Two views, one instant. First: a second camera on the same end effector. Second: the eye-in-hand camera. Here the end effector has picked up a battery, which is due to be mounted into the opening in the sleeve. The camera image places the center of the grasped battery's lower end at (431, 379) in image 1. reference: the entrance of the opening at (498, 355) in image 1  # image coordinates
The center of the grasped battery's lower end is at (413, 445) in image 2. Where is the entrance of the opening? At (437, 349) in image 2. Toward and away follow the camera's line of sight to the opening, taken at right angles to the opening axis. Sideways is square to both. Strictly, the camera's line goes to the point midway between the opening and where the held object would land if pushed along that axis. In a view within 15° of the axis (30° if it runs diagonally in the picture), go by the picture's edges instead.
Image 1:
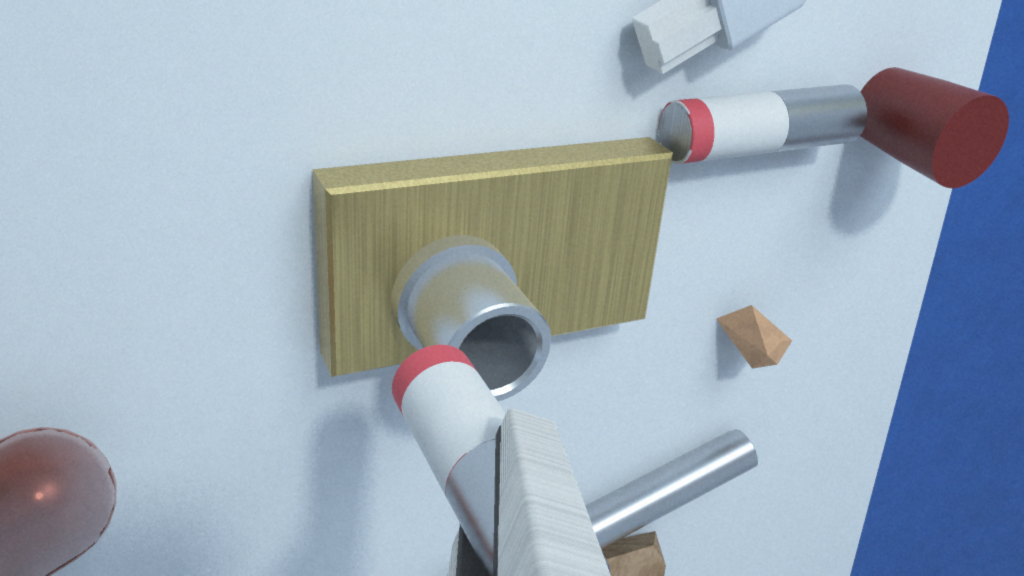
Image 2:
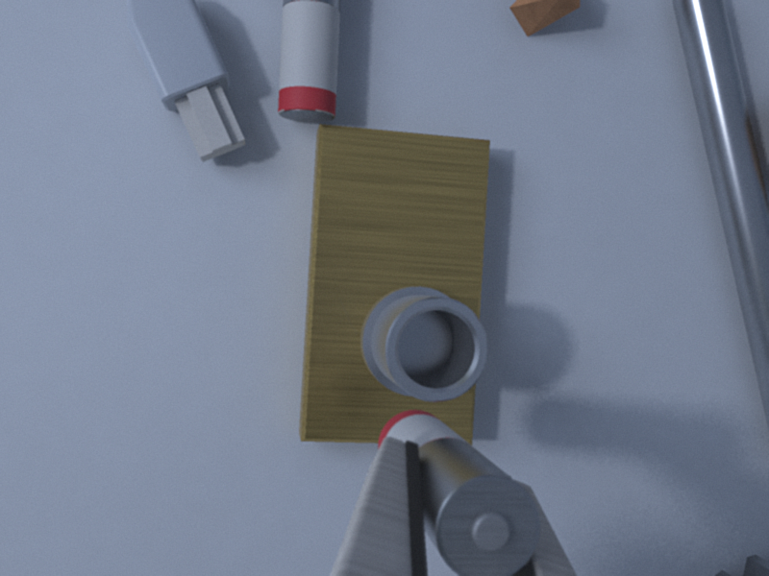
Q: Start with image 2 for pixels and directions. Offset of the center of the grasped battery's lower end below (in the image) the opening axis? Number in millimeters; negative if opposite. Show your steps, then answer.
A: Tip at (413, 445), opening at (437, 349)
Gap along the axis ≈ 12.0 mm
Pushed straight in, it lands at (402, 432)
Its miss has a component of 82.3 px down in the image
Scale that way ≈ 4.64 px/mm
Offset = 82.3 / 4.64 = 17.7 mm
=> 17.7
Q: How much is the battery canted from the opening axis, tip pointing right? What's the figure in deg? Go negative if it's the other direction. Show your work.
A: Tip at (413, 445)
50 mm back along its center line: (489, 529)
If it were straight, that would be at (490, 529)
The difference has a component of 1.1 px left
At about 7.36 px/mm, that's 1.1 / 7.36 = 0.1 mm
Its tail end leans asin(0.1 / 50) = 0° that way
=> 0
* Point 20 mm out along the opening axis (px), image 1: (543, 416)
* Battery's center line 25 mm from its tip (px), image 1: (487, 471)
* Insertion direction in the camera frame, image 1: [-0.41, -0.47, 0.78]
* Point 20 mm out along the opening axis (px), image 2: (462, 359)
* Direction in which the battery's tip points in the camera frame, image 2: [-0.16, -0.01, 0.99]
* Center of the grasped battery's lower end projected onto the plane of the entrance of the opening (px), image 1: (408, 342)
